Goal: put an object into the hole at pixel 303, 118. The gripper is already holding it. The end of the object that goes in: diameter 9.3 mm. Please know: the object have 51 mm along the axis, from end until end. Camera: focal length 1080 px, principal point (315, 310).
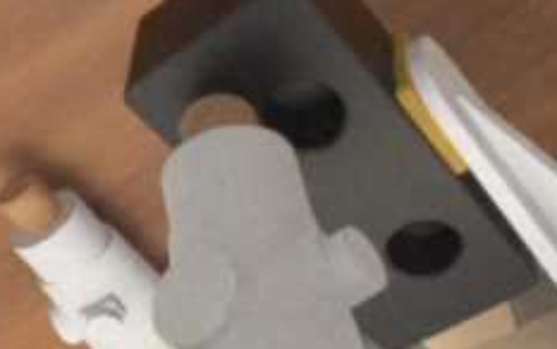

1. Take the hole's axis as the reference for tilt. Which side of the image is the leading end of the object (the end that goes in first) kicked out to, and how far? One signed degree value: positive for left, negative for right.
13°
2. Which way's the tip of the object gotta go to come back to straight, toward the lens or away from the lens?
Away
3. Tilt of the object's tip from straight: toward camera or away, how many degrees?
Toward, 9°
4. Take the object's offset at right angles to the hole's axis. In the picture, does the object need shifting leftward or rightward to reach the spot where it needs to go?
It needs shifting rightward.
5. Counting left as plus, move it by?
-10 mm
